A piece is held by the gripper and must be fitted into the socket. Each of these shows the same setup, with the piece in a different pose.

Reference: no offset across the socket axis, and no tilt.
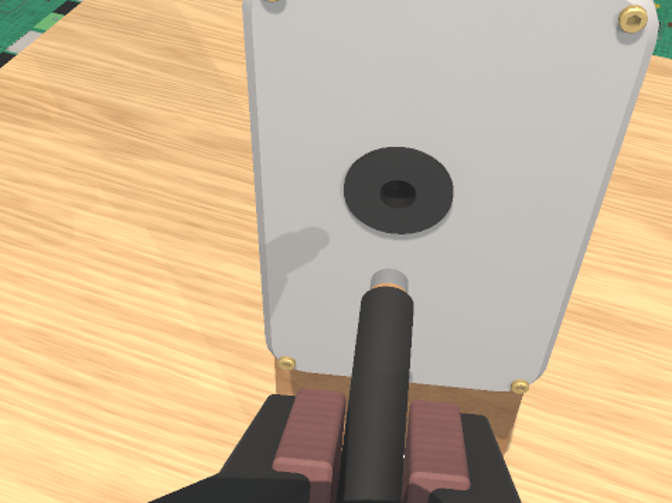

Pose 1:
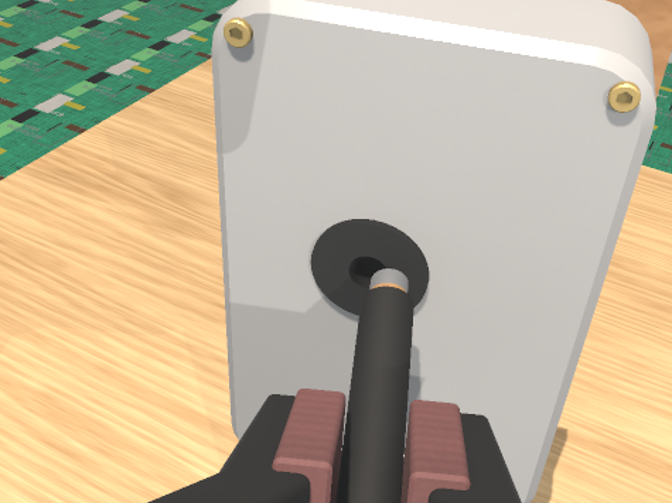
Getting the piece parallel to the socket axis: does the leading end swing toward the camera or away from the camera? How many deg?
6° away

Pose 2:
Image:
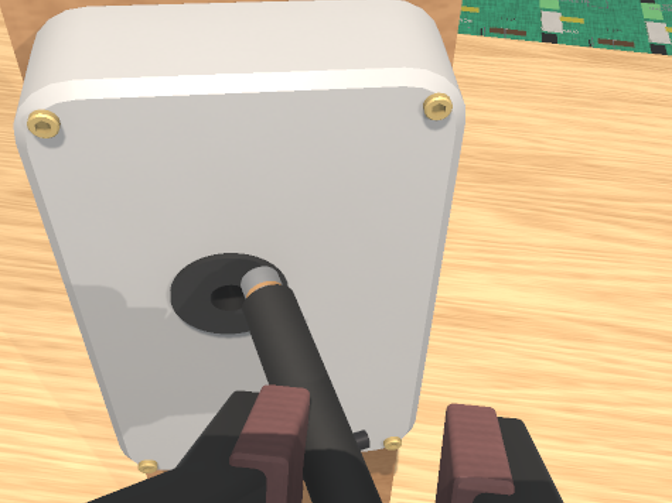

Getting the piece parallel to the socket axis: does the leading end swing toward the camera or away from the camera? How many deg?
1° away
